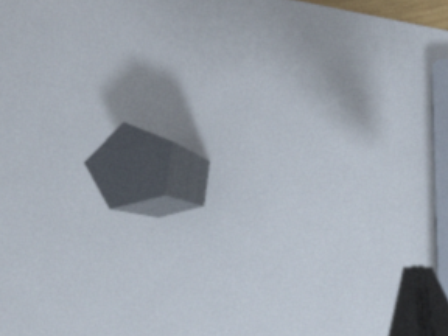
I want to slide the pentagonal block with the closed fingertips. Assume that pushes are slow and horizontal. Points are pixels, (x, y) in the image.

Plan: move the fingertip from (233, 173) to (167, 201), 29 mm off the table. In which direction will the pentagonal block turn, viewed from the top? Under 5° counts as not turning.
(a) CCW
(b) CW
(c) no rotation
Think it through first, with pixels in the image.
In the image, it goes mostly left.
The center of mass is at (155, 174). Projected to the push's height, it's at (144, 170).
The push's line passes below the center of mass.
Pushing left, below the center of mass, turns it clockwise.
Answer: b
